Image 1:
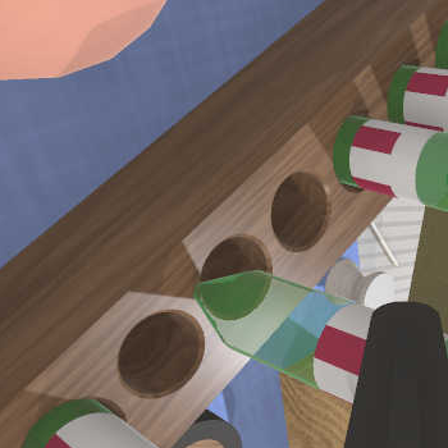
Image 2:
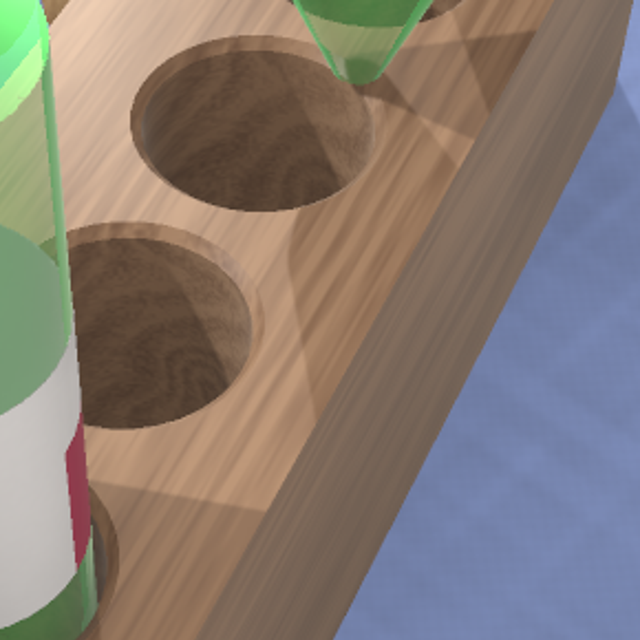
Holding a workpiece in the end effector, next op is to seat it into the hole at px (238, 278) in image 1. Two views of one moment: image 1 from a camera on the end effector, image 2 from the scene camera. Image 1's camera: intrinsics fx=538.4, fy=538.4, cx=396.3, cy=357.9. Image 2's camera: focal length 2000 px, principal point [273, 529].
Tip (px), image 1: [201, 291]
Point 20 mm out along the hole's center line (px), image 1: [285, 299]
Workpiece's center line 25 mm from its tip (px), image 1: [266, 317]
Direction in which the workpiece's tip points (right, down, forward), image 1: [-0.82, -0.32, 0.47]
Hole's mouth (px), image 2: [258, 120]
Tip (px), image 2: [357, 66]
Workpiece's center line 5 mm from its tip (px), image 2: [359, 29]
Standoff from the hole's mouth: 1 mm
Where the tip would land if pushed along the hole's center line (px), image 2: [357, 70]
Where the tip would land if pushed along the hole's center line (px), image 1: [200, 291]
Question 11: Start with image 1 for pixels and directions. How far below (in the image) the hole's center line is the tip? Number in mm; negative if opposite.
8
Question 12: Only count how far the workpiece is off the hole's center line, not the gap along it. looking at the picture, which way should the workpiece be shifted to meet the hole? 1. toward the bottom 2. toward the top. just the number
2
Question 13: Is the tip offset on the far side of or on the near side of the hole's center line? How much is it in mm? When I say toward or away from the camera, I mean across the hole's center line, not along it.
Near side, 10 mm
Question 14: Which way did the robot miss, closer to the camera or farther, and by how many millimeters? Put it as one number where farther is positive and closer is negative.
-10 mm
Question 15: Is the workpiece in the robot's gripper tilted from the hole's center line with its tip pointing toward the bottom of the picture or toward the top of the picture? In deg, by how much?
Down, 3 degrees
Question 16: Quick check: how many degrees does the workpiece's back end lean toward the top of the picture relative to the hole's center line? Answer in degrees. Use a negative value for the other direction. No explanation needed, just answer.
3
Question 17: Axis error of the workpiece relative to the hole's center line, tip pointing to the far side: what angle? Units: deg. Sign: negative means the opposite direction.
-1
